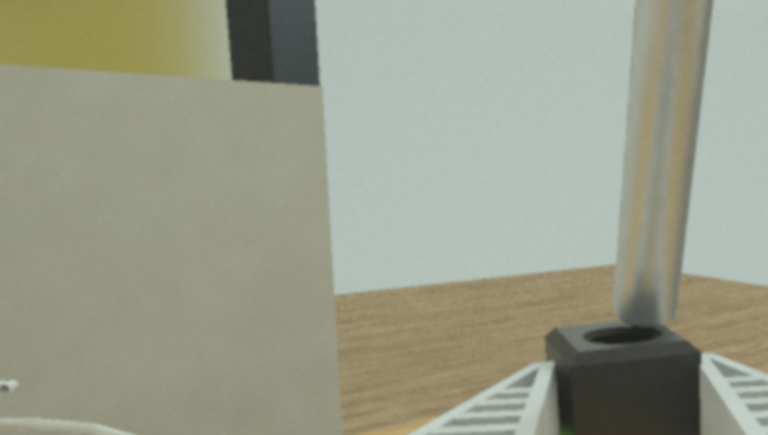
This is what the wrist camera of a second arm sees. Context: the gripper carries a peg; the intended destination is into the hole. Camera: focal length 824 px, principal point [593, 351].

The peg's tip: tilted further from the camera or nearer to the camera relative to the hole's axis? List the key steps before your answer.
If it were straight, the peg would be seen about 79° from end-on
It's seen about 62° from end-on
Its tail end leans 79 - 62 = 17° nearer to the camera, so its tip points further from the camera
Final answer: further

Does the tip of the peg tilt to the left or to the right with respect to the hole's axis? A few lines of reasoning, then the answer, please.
Tip at [644, 314]
50 mm back along its center line: [665, 92]
If it were straight, that would be at [634, 86]
The difference has a component of 27.9 px to the right
At about 4.85 px/mm, that's 27.9 / 4.85 = 5.8 mm
Its tail end leans asin(5.8 / 50) = 7° that way, so its tip points to the left
Final answer: left

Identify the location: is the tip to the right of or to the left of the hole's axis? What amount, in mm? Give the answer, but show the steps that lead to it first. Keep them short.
Tip at [644, 314], hole at [622, 334]
Gap along the axis ≈ 2.2 mm
Pushed straight in, it lands at [644, 323]
Its miss has a component of 23.1 px to the right
Scale that way ≈ 4.47 px/mm
Offset = 23.1 / 4.47 = 5.2 mm
Final answer: right, 5.2 mm

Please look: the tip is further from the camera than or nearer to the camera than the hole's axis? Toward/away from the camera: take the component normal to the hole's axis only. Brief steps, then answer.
Tip at [644, 314], hole at [622, 334]
Gap along the axis ≈ 2.2 mm
Pushed straight in, it lands at [644, 323]
Its miss has a component of 10.1 px further from the camera
Scale that way ≈ 0.95 px/mm
Offset = 10.1 / 0.95 = 10.6 mm
Final answer: further

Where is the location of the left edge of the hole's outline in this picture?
[587, 336]

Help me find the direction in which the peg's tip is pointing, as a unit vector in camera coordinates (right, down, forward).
[-0.05, 0.85, 0.52]
